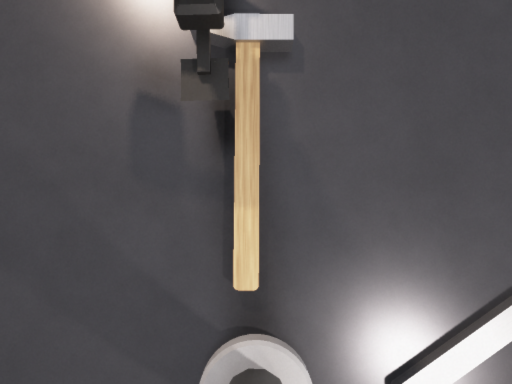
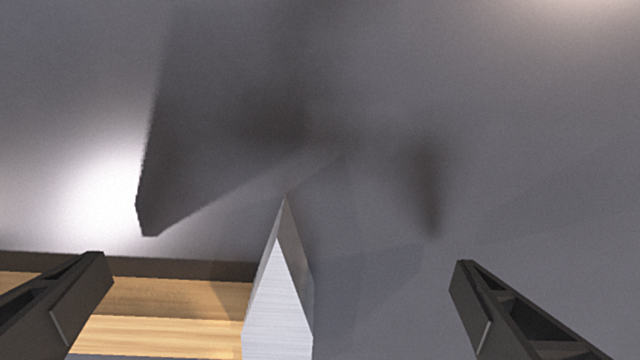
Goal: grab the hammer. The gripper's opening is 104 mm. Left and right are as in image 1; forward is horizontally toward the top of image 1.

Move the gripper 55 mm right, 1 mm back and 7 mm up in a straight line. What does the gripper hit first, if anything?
The hammer
